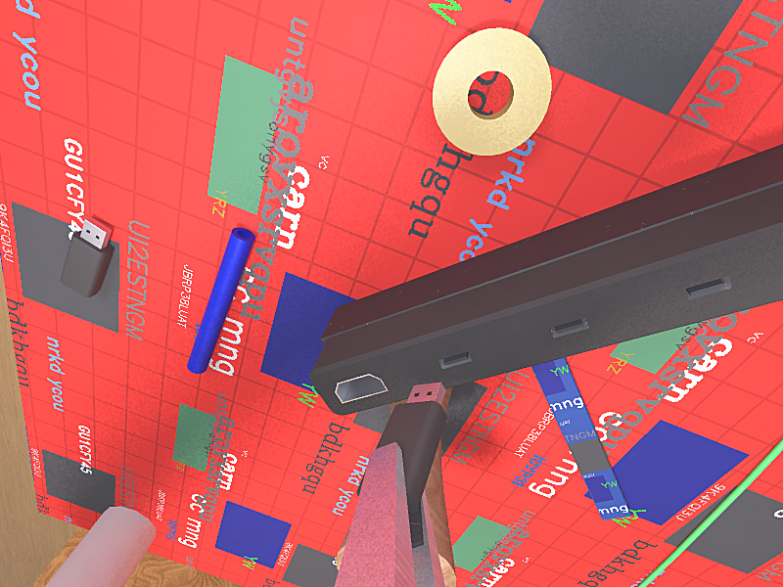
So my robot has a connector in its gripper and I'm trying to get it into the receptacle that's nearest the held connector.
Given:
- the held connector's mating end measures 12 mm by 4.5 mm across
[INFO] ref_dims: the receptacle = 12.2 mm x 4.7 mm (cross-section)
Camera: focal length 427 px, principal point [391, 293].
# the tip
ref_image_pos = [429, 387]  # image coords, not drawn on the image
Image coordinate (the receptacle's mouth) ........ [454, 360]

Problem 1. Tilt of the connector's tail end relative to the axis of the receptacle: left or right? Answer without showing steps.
left

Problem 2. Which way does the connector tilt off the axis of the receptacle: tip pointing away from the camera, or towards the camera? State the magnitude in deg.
towards, 5°

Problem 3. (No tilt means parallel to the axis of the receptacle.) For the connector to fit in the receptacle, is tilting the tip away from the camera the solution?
Yes

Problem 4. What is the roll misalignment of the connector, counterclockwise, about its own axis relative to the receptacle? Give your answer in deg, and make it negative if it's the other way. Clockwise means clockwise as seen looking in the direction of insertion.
0

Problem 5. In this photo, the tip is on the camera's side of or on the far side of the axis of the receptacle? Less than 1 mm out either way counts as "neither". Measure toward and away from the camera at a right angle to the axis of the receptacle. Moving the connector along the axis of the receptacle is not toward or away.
far side

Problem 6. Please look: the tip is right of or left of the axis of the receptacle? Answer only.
left
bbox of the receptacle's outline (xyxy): [437, 351, 472, 369]
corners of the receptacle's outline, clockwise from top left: [437, 360], [467, 351], [472, 361], [442, 369]
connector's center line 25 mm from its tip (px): [409, 440]
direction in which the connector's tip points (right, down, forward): [0.34, -0.53, 0.78]
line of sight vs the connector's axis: 48°
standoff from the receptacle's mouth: 10 mm
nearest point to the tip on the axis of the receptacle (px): [454, 377]
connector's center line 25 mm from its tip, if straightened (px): [423, 439]
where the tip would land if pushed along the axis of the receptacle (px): [431, 370]
